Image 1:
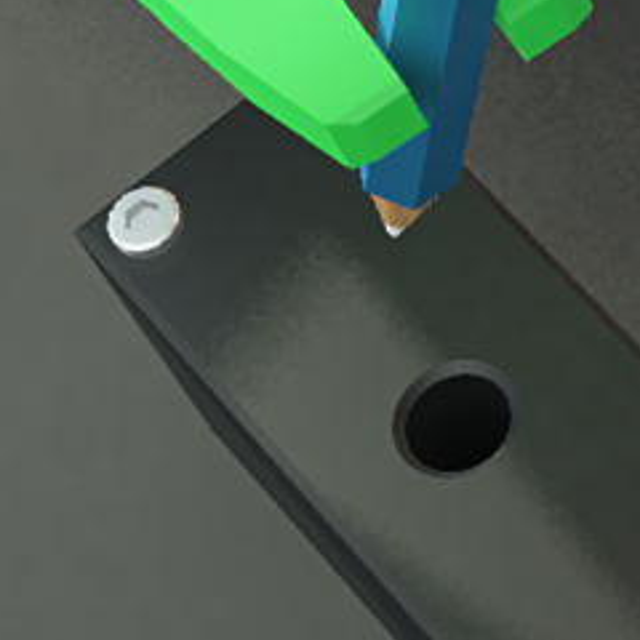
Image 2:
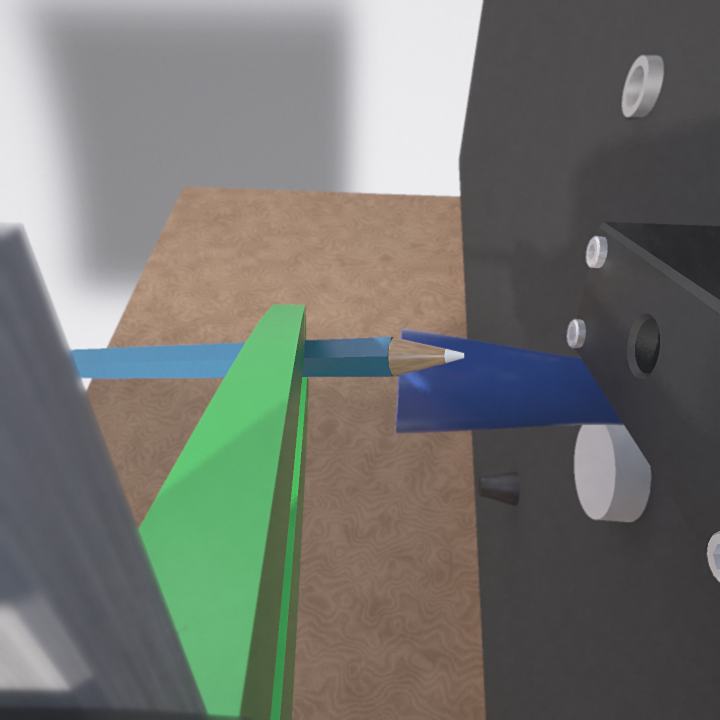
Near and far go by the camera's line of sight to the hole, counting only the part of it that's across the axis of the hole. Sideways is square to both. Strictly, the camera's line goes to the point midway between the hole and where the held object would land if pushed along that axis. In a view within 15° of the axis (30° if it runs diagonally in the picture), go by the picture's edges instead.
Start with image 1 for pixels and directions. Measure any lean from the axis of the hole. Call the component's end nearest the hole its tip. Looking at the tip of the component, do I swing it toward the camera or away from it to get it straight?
Toward
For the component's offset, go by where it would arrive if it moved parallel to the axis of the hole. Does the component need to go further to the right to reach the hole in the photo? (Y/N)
N
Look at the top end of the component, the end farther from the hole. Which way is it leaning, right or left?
Right
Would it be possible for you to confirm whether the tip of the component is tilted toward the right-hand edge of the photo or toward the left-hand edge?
It is tilted toward the left-hand edge.
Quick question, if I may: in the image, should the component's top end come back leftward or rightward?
It should come back 15° leftward.
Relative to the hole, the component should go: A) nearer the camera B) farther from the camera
A
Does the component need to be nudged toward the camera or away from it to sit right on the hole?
Toward it
